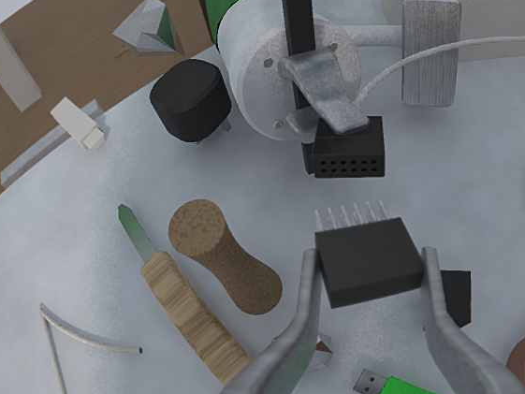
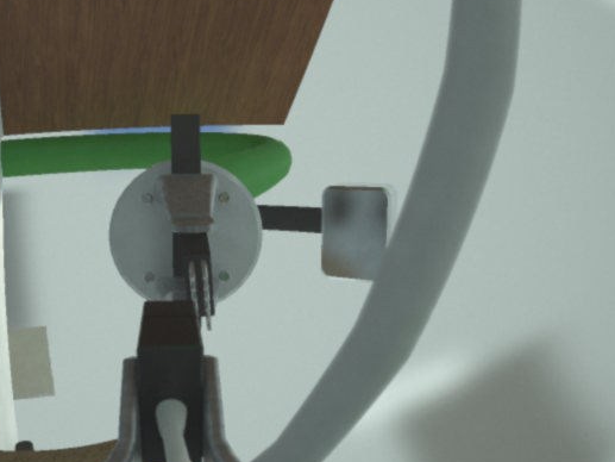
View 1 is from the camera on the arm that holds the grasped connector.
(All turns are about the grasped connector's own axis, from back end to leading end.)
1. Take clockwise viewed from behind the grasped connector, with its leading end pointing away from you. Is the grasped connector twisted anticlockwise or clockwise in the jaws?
Clockwise

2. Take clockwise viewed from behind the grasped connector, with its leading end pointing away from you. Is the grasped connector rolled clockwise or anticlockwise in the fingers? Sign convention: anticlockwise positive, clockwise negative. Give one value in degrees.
-5

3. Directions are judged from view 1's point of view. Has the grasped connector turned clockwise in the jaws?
Yes
